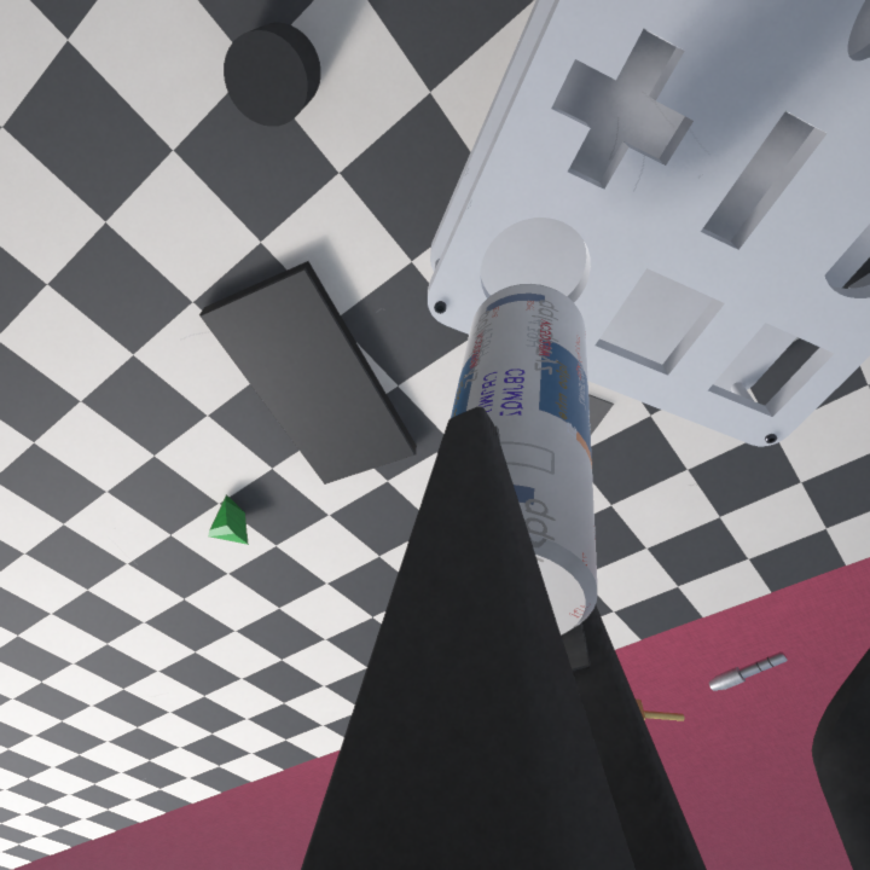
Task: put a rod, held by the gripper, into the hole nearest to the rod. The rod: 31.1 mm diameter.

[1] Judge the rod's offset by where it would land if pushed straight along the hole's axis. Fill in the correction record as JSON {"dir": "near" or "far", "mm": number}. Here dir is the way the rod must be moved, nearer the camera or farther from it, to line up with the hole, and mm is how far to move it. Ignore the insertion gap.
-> {"dir": "near", "mm": 1.6}
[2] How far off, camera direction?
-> 1.6 mm too far from the camera.
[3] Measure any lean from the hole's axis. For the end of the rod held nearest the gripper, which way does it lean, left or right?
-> left
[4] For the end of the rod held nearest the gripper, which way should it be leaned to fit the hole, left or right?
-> right
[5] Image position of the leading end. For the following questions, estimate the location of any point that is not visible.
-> [527, 332]
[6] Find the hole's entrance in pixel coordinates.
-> [535, 272]
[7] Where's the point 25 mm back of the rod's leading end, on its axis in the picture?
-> [522, 385]
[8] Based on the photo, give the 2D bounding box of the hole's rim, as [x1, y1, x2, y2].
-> [480, 217, 590, 321]
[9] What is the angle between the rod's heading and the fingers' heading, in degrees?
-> 8
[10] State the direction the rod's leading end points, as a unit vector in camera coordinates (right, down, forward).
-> [0.17, -0.65, 0.74]
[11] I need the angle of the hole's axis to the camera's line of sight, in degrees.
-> 24
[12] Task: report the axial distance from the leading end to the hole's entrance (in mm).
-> 32.7
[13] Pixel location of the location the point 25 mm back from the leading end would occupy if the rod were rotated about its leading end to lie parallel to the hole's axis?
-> [537, 382]
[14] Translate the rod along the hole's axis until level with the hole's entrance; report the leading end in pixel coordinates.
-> [517, 282]
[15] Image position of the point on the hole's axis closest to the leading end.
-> [548, 321]
